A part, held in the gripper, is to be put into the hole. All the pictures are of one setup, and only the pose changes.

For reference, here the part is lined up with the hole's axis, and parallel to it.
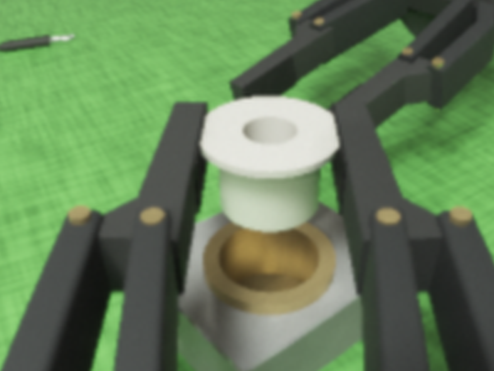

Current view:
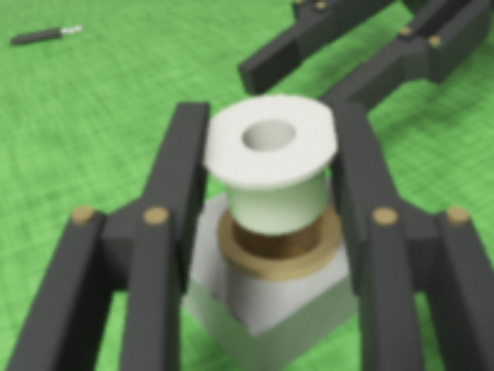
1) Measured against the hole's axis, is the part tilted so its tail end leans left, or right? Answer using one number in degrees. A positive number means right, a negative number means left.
-5
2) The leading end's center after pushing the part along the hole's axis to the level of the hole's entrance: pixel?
(280, 253)
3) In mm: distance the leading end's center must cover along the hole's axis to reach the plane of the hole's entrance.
22.0 mm

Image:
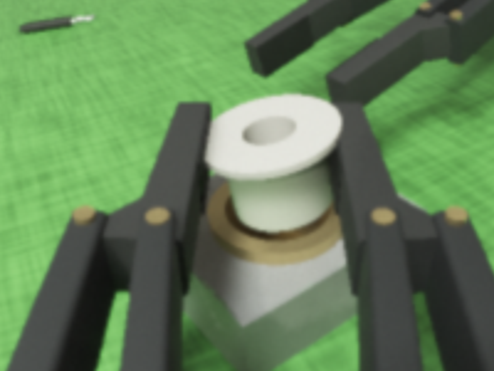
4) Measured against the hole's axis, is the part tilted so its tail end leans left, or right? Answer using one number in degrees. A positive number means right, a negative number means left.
-9
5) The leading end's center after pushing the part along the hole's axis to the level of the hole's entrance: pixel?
(284, 210)
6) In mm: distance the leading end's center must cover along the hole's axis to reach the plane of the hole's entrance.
4.6 mm

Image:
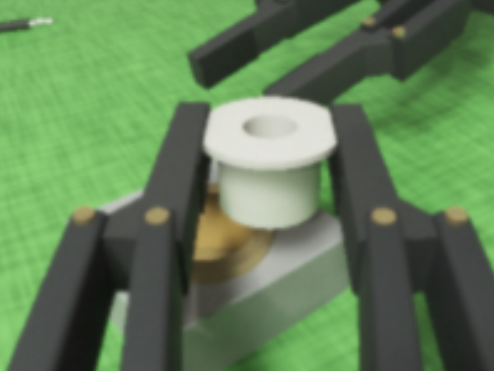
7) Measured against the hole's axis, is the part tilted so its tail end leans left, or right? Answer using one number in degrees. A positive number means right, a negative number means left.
0
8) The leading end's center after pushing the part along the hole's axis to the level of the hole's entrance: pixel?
(269, 225)
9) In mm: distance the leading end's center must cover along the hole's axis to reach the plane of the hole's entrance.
9.6 mm

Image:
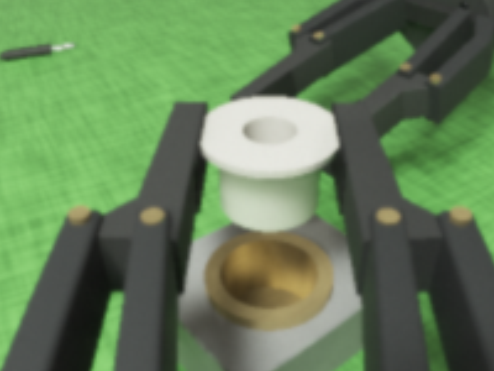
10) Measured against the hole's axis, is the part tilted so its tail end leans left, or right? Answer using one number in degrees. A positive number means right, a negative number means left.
0
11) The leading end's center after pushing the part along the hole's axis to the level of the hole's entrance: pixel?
(269, 272)
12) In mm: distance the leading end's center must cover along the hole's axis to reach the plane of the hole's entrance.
29.1 mm

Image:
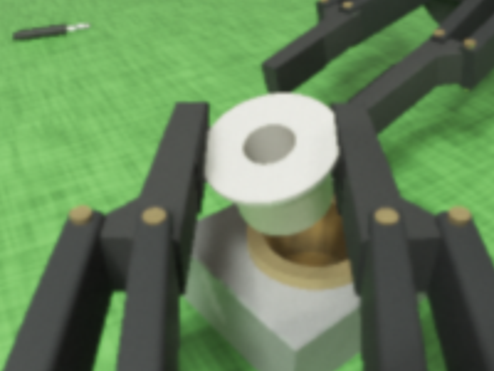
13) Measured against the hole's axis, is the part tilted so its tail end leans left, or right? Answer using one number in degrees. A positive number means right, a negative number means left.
-12
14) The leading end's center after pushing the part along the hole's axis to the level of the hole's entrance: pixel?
(284, 227)
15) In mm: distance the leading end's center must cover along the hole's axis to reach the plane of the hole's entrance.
12.2 mm
